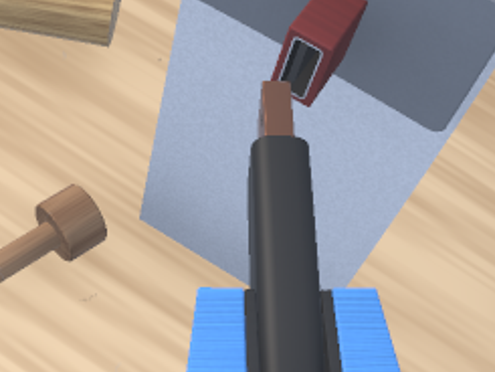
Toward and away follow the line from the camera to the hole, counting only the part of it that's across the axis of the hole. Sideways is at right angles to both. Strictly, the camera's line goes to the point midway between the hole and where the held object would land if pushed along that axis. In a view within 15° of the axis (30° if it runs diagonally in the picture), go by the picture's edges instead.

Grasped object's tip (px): [273, 104]
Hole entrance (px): [299, 69]
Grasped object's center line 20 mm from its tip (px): [279, 208]
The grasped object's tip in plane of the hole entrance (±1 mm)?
No
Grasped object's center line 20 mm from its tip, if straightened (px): [211, 187]
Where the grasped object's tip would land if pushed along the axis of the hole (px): [301, 66]
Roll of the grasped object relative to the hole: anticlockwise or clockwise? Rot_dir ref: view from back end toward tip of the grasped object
Anticlockwise
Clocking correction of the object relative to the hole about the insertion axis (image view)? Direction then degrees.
CW 9 deg
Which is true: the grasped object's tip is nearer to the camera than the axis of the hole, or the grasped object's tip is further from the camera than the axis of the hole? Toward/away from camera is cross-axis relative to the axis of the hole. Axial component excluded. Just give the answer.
Nearer
